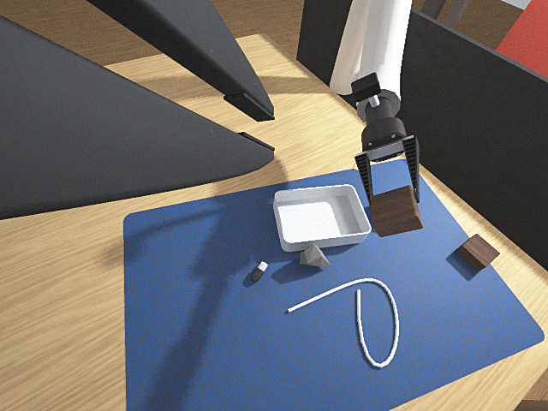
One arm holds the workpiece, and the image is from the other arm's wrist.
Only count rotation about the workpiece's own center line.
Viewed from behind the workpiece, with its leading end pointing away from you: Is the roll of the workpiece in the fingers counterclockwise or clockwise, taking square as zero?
Clockwise

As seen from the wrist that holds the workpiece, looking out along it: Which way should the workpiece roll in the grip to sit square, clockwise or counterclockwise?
Counterclockwise
